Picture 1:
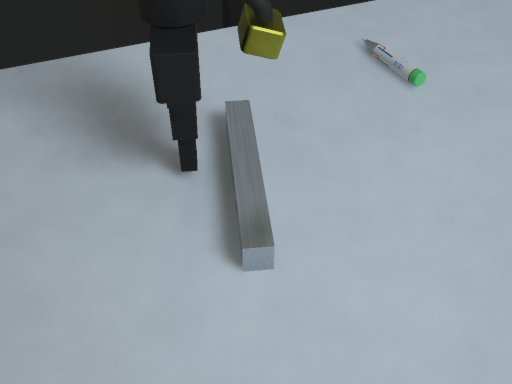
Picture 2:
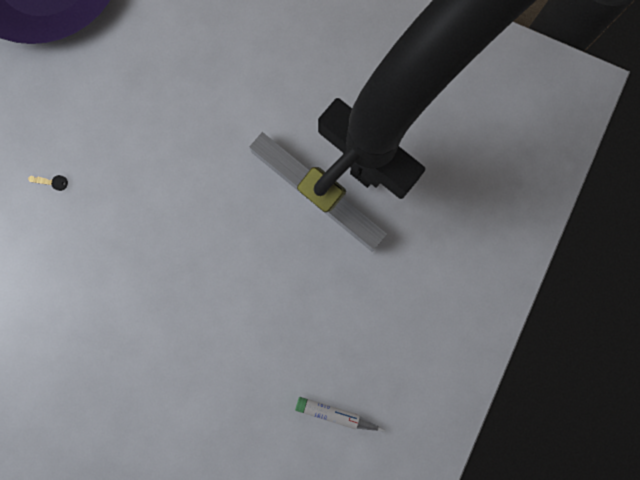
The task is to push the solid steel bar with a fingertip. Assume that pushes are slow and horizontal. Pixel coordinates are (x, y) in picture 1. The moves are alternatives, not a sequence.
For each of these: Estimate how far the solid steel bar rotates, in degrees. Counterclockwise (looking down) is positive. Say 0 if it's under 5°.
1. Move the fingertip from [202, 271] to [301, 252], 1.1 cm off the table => 24
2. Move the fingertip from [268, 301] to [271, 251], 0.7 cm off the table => 0
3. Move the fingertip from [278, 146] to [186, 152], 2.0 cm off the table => 40
